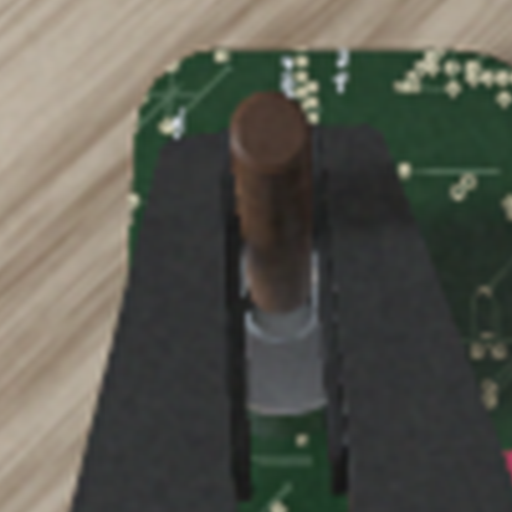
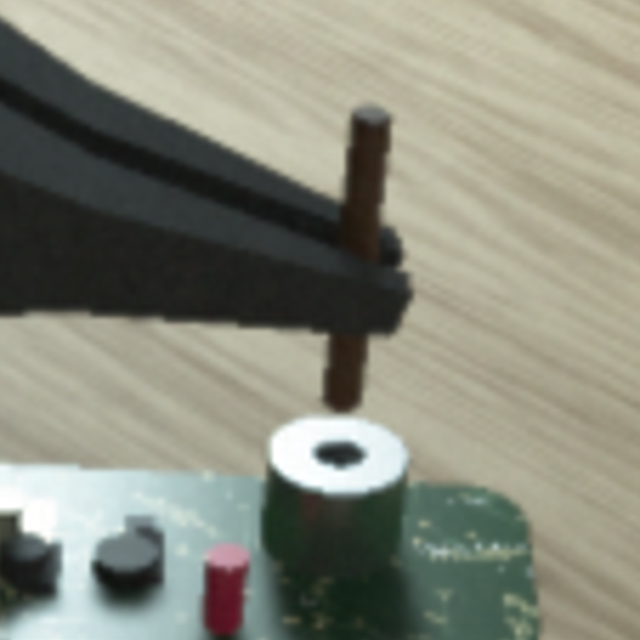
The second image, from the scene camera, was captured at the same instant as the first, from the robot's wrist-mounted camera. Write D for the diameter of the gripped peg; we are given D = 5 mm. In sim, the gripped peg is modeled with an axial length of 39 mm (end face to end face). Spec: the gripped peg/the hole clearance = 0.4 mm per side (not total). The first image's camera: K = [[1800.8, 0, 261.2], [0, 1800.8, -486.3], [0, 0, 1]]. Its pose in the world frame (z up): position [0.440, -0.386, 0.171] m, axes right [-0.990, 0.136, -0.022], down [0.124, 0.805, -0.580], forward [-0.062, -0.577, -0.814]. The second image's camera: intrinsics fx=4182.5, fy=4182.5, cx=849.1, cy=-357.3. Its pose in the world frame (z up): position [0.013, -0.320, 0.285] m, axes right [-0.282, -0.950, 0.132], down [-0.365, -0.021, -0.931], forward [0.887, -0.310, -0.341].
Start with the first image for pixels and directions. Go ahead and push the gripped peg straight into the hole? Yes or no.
Yes. It's lined up and straight, so push it straight in.
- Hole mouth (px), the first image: [280, 297]
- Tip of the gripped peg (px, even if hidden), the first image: [279, 282]
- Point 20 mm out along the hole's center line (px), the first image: [276, 234]
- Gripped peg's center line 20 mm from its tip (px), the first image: [275, 213]
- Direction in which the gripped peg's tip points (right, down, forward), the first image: [0.02, 0.58, 0.81]
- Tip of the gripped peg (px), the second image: [341, 404]
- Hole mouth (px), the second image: [338, 453]
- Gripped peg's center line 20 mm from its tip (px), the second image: [356, 256]
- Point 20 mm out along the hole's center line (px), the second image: [354, 306]
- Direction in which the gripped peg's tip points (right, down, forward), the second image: [-0.13, 0.93, 0.34]
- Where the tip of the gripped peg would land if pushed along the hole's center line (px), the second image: [336, 453]
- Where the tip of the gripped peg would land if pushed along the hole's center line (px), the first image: [280, 301]
